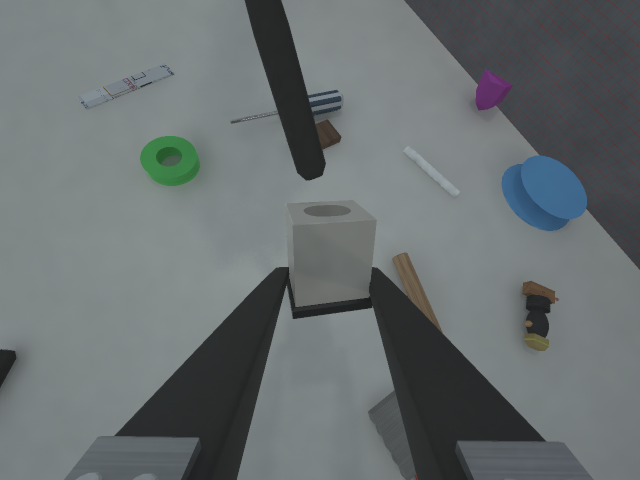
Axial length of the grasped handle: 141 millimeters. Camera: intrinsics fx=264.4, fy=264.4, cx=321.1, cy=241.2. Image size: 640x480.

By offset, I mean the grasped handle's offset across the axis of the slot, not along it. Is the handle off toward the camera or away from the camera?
away from the camera
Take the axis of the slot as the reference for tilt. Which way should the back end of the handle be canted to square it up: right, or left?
It should be canted right.
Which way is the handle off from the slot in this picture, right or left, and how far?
Left, 5 mm
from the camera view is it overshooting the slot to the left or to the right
to the left
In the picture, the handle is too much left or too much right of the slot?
Too much left
